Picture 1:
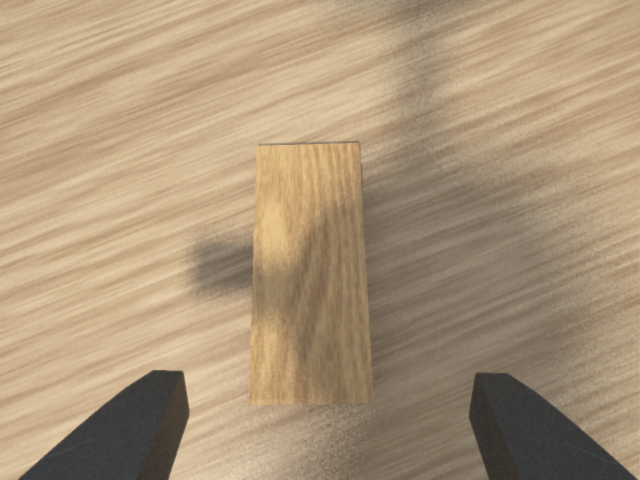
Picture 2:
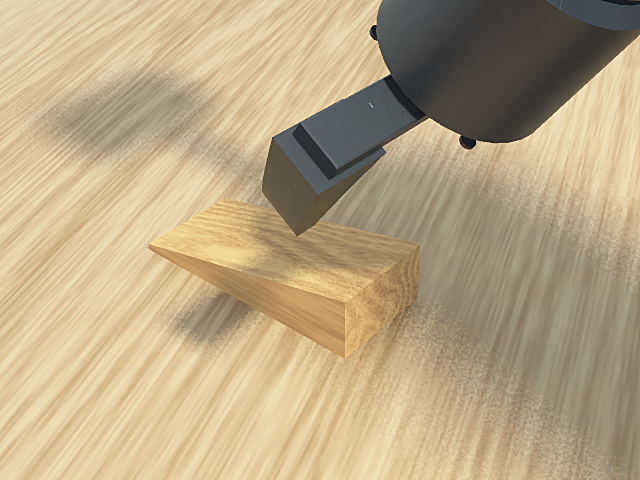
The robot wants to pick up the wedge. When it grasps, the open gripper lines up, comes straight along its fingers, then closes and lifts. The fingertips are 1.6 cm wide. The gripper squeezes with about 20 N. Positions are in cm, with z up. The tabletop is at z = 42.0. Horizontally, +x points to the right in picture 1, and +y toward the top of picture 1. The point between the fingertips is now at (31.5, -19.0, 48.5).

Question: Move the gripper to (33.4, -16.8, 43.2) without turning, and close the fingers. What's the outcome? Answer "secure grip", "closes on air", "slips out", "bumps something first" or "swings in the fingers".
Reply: bumps something first

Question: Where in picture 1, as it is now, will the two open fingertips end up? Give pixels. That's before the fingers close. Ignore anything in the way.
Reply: (277, 314) and (478, 315)

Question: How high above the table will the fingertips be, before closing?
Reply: 1.2 cm
